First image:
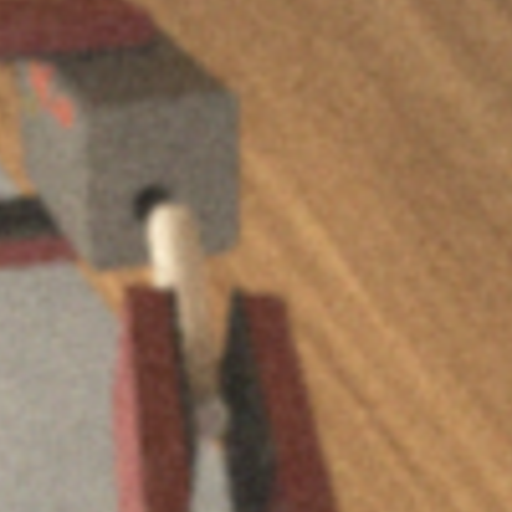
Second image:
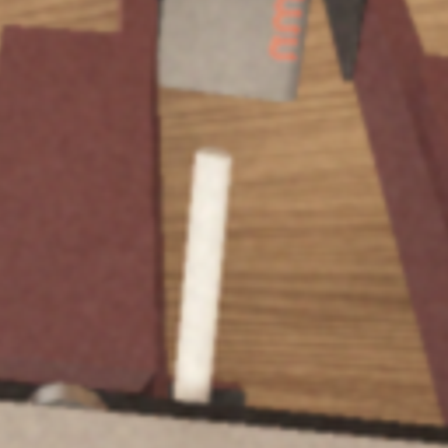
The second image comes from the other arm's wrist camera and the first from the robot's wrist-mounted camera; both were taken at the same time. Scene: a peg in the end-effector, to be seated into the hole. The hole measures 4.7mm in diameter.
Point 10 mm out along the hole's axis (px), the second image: (196, 138)
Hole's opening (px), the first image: (153, 204)
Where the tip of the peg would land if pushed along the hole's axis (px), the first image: (140, 184)
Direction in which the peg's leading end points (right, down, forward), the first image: [0.10, -0.46, 0.88]
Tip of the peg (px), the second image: (213, 151)
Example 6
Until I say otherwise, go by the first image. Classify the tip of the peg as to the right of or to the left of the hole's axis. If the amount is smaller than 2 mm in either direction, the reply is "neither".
neither
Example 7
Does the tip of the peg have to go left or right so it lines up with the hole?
Right
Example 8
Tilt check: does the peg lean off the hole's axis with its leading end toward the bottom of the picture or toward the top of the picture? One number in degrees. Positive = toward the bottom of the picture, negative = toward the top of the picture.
0
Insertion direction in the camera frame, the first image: [-0.16, -0.45, 0.88]
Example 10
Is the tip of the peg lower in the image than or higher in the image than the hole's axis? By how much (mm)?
2.2 mm higher
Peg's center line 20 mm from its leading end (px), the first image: (184, 306)
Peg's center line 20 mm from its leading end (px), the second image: (199, 304)
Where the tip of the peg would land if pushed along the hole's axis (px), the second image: (223, 74)
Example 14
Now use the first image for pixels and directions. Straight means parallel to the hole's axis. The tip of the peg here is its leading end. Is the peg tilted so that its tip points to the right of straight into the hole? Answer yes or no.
yes
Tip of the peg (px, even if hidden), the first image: (172, 223)
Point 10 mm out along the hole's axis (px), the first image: (183, 240)
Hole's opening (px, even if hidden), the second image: (204, 67)
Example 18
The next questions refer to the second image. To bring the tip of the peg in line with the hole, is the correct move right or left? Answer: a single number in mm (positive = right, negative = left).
-2.4
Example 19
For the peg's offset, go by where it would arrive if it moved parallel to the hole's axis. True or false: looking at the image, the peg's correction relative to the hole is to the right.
False
